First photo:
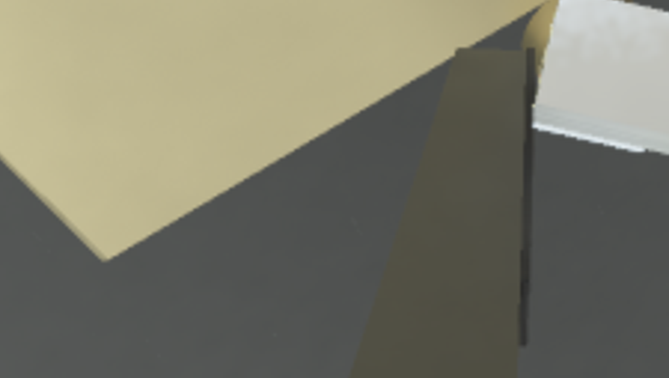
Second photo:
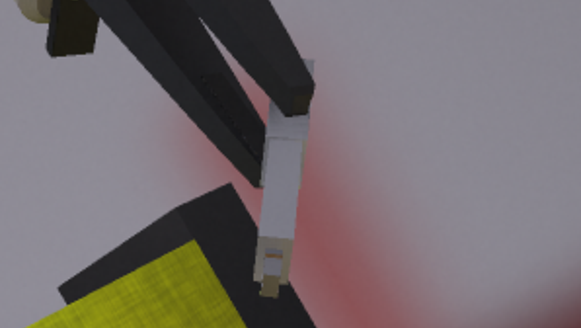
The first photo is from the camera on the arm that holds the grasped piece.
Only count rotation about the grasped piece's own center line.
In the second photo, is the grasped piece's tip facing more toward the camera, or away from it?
Toward

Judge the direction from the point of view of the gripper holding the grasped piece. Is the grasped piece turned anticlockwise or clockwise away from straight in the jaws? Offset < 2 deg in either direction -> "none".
Clockwise

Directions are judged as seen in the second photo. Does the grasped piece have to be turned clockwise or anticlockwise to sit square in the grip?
Clockwise
